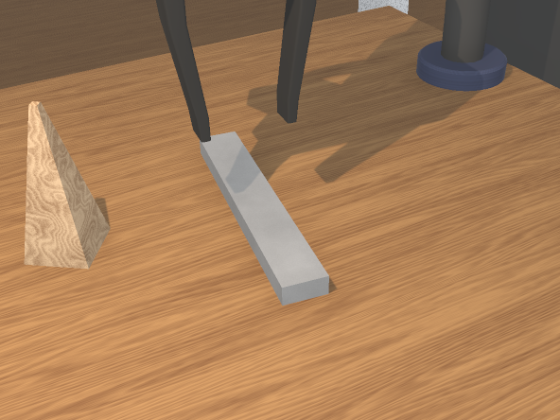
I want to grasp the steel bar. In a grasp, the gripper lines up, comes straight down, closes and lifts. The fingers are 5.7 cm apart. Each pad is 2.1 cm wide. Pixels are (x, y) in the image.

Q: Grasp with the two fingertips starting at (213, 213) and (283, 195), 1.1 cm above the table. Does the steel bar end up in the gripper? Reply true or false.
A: true
